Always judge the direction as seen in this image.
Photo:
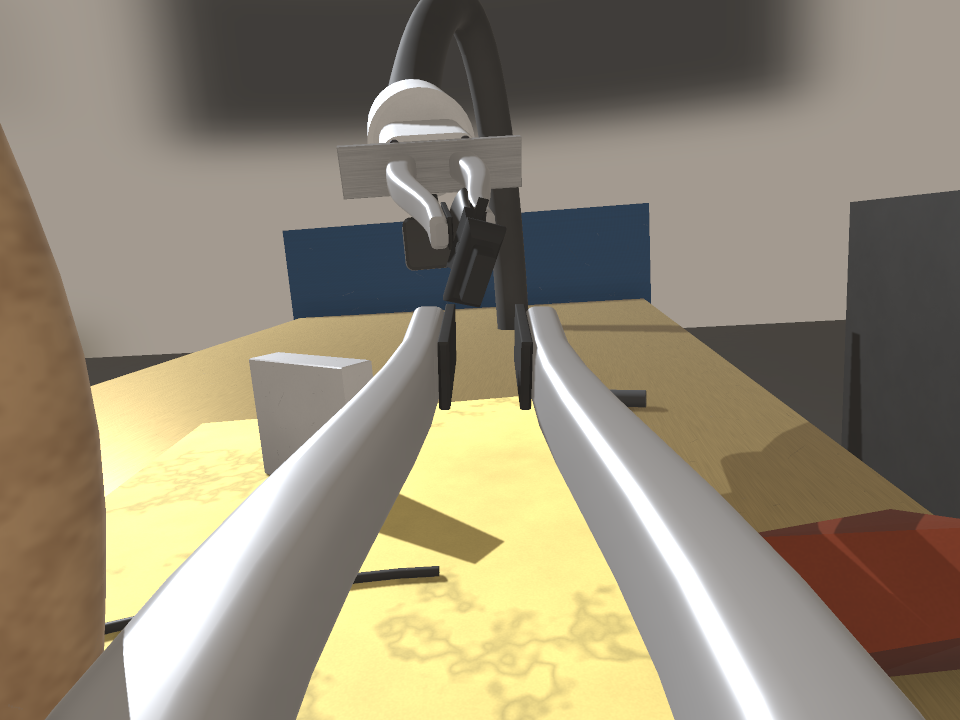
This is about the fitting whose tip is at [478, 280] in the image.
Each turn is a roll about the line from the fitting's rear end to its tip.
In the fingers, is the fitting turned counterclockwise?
no
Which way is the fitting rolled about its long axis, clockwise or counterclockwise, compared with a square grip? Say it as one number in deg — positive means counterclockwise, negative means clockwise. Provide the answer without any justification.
-18
